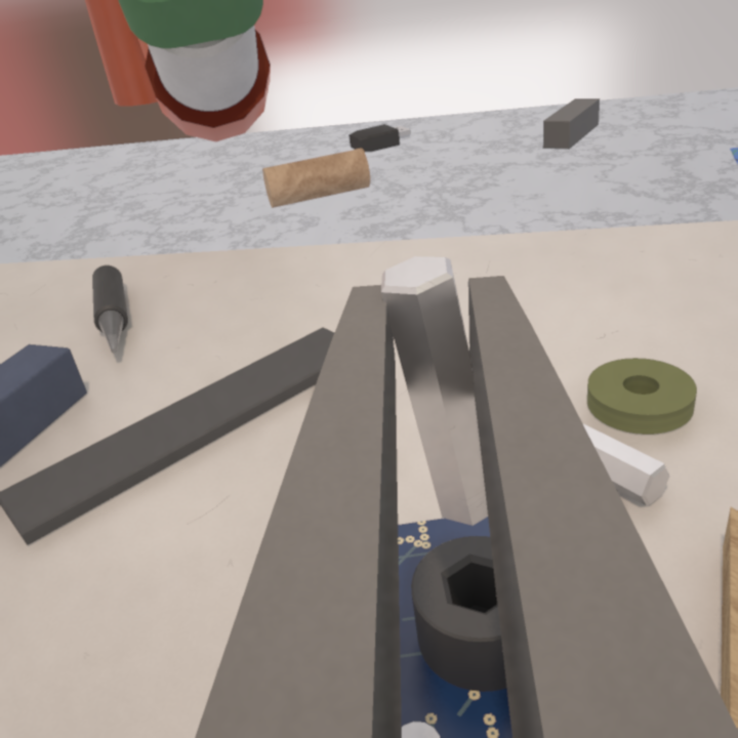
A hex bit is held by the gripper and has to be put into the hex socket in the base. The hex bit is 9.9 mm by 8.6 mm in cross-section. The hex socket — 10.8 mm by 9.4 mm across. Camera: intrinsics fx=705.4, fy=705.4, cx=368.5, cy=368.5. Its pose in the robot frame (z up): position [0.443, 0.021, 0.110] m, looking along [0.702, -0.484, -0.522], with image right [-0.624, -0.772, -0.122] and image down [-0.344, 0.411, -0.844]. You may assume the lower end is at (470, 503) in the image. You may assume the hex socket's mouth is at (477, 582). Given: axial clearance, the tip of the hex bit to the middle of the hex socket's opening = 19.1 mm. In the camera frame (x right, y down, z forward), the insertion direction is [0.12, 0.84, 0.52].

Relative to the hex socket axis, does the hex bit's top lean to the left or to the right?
left
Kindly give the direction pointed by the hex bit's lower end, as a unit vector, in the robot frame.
[-0.07, -0.11, -0.99]
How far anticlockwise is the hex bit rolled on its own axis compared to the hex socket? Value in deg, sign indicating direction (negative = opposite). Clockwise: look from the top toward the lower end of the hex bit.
-7
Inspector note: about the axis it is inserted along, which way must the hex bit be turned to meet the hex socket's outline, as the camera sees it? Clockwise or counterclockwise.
counterclockwise
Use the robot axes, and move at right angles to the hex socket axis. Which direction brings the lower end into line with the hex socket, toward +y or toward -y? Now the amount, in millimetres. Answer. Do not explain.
-y, 1 mm
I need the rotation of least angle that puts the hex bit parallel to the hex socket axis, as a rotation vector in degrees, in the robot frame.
[6, -4, 0]
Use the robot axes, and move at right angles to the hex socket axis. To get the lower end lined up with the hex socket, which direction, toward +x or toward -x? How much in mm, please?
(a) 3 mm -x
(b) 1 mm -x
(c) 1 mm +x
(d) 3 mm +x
c
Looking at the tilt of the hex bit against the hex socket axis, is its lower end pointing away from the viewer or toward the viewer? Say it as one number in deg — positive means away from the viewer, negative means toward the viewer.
1
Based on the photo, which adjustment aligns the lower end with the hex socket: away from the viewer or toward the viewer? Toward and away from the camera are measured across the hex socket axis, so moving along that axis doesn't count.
away
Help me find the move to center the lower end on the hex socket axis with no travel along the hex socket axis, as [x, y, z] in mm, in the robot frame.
[1.1, -1.4, 0.0]
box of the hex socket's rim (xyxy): [447, 559, 508, 608]
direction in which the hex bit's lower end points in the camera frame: [0.24, 0.82, 0.52]
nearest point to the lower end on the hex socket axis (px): (472, 495)
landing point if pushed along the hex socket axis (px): (476, 591)
